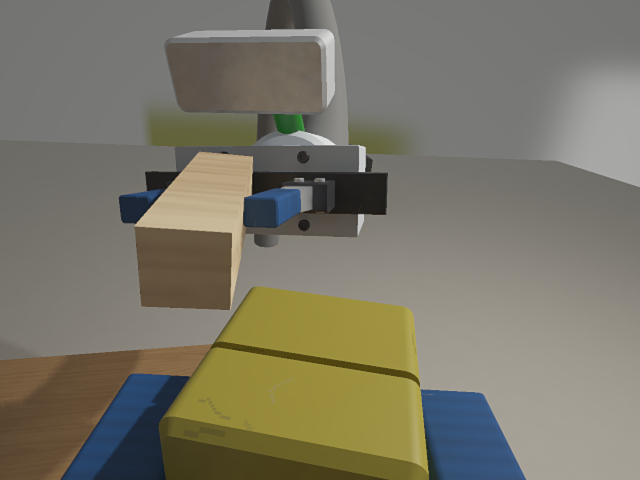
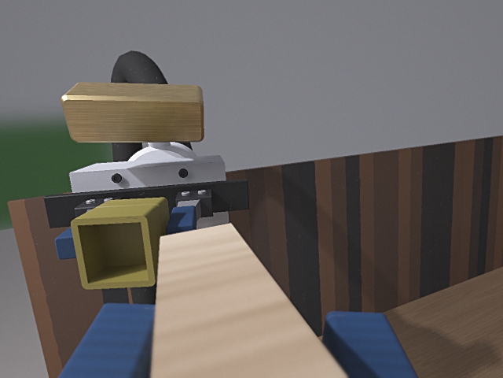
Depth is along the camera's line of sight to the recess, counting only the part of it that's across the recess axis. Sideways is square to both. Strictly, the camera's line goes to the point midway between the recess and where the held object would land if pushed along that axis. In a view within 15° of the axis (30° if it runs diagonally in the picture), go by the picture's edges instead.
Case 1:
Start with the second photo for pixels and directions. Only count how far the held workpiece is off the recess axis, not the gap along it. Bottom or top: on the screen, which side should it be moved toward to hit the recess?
bottom
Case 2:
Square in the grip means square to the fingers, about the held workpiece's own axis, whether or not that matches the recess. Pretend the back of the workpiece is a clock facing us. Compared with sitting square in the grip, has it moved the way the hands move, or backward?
It has moved backward, 9.1°.
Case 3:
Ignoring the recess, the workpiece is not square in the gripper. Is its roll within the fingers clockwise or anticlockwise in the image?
Anticlockwise
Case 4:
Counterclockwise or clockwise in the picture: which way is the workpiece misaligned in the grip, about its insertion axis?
counterclockwise
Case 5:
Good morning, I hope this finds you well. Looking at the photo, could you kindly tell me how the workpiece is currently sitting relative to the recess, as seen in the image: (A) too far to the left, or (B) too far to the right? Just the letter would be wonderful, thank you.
B
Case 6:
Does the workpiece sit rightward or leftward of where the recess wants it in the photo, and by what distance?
Rightward, 31 mm
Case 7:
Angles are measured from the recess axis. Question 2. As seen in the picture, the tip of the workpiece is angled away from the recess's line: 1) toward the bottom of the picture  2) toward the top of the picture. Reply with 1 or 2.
1
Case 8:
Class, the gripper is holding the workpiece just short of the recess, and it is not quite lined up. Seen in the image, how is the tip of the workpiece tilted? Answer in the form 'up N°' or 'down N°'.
down 2.5°
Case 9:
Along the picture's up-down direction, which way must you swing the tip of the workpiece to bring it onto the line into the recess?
Upward
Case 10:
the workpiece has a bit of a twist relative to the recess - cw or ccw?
ccw
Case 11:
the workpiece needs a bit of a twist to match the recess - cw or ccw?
cw
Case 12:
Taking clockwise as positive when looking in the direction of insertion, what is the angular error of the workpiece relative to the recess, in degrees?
-3.3°
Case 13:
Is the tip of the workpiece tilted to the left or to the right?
The tip is tilted to the left.
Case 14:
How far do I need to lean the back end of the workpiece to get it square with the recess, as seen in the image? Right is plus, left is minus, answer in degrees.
-15.2°
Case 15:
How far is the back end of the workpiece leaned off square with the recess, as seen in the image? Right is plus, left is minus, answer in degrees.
15.2°
